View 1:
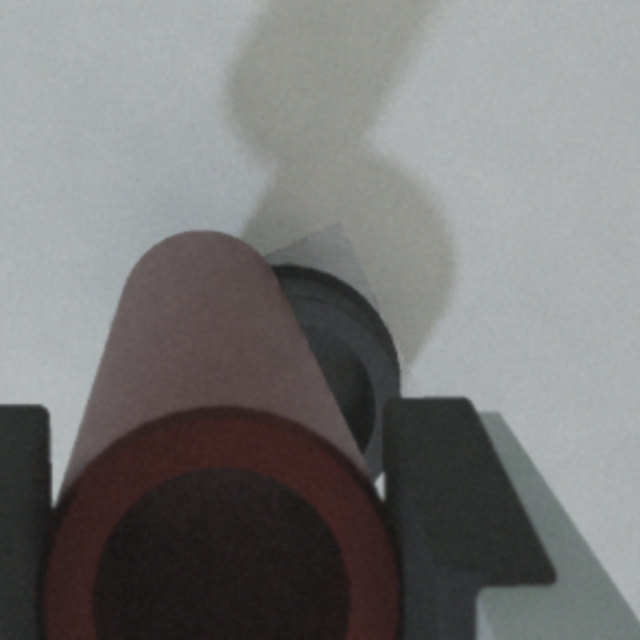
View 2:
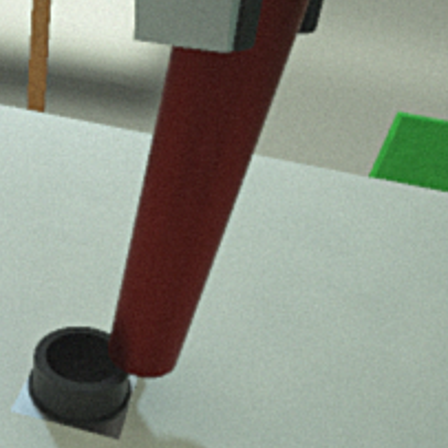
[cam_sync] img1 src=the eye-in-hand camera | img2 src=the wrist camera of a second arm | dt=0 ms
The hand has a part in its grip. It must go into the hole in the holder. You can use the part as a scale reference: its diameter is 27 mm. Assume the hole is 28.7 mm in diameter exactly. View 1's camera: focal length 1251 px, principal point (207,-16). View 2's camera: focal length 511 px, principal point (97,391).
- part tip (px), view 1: (201,313)
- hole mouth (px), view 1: (289,409)
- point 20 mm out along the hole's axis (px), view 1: (298,450)
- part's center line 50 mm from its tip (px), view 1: (206,386)
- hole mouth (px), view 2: (83,356)
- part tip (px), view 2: (142,352)
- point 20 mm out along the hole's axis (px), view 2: (88,314)
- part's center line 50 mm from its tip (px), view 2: (176,235)
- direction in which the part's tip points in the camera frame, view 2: [-0.14, 0.66, 0.74]
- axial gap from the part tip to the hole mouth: 4 mm
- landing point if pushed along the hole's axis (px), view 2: (141,360)
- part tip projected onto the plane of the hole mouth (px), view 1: (202,307)
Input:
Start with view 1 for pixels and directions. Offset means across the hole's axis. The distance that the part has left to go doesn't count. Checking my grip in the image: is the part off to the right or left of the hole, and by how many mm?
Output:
Left, 13 mm
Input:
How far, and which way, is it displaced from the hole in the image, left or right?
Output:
13 mm left
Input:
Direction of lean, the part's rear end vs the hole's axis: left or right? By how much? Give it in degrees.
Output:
right, 1°
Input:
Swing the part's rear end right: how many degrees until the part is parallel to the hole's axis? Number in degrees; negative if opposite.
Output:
-1
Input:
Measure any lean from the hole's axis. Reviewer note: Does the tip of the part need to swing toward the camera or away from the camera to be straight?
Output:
The tip needs to swing 3° toward the camera.
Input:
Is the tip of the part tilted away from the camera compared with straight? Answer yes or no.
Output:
yes
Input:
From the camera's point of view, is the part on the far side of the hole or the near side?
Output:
The near side
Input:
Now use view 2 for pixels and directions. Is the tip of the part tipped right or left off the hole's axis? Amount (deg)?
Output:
left, 2°
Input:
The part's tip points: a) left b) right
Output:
a
